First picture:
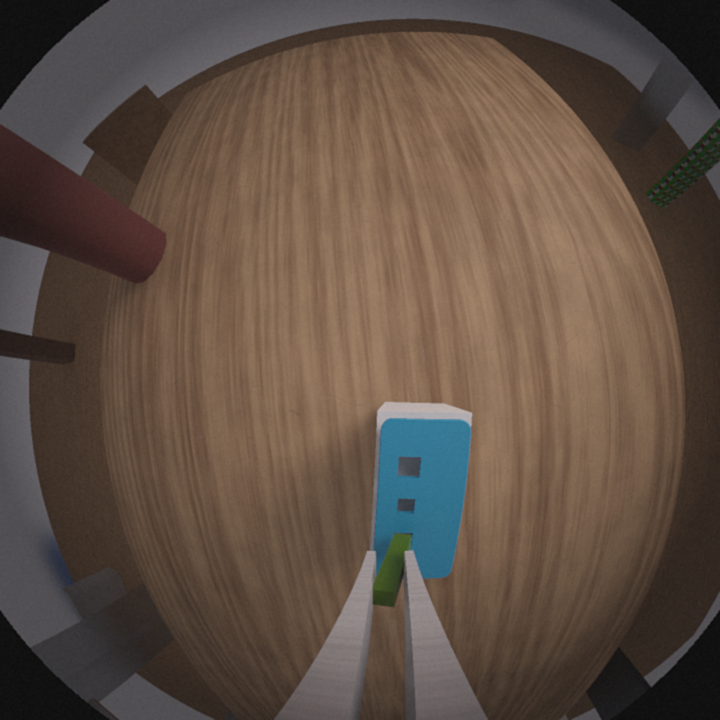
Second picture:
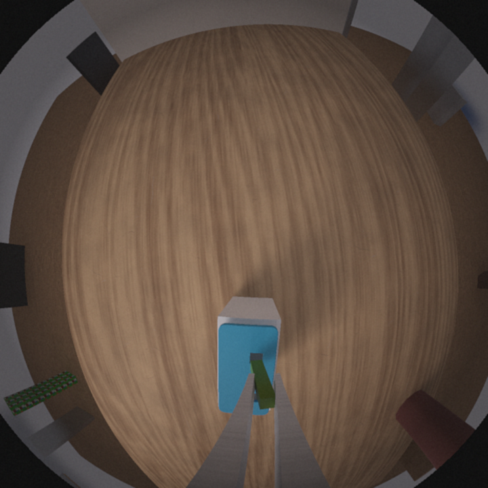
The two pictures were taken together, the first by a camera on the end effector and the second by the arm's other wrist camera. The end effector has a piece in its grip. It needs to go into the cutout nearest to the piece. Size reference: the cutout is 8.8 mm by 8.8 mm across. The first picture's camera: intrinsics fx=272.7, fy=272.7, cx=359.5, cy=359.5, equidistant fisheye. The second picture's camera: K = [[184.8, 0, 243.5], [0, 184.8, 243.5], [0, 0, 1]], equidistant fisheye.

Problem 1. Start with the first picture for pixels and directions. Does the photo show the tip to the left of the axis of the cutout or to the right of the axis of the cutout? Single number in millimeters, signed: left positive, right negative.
0.0
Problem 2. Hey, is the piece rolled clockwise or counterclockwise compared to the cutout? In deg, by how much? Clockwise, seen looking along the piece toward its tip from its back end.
Counterclockwise, 4°
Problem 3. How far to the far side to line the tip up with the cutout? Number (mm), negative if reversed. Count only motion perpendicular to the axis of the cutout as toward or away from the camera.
2.6
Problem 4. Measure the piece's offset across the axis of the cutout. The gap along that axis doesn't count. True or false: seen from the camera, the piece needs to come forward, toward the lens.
False
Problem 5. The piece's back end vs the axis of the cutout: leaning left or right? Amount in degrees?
Left, 9°
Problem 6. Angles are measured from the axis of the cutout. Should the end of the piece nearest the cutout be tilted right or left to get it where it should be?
left
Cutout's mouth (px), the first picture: (402, 540)
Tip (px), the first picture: (402, 541)
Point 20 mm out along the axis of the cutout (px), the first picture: (402, 564)
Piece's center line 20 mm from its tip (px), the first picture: (394, 566)
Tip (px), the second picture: (256, 364)
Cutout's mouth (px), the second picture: (256, 358)
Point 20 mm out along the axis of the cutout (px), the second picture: (255, 374)
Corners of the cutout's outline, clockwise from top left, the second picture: (250, 352), (263, 353), (262, 364), (249, 363)
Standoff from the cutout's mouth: 4.5 mm
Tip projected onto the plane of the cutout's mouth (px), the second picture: (256, 361)
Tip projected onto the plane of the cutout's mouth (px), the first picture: (402, 536)
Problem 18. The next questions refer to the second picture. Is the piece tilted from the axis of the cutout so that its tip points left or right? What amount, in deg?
Left, 9°
